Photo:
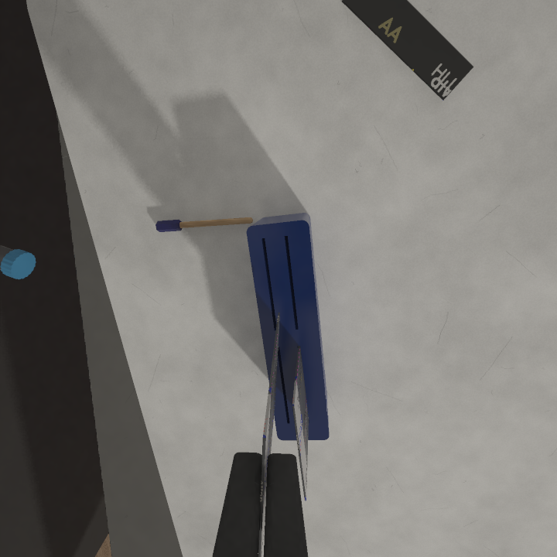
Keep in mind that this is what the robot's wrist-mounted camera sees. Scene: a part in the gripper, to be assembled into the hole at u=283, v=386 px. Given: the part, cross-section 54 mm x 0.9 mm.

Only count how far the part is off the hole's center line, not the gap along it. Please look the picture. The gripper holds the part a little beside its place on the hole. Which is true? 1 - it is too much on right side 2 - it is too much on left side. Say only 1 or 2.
2
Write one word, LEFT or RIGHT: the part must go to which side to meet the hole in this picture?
RIGHT
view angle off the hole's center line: 36 degrees
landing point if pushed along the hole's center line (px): [279, 346]
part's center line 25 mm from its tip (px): [274, 385]
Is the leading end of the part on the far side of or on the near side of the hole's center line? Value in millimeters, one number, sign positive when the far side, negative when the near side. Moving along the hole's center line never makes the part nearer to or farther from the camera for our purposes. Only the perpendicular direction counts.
-27.1
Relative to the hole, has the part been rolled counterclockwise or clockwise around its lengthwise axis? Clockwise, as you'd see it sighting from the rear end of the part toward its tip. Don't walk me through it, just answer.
clockwise
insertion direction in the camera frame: [0.12, -0.28, 0.95]
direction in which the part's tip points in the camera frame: [0.06, -0.28, 0.96]
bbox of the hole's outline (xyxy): [276, 348, 289, 422]
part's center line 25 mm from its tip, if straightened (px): [270, 385]
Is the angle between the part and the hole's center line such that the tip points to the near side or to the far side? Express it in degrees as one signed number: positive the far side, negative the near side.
1
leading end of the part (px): [276, 357]
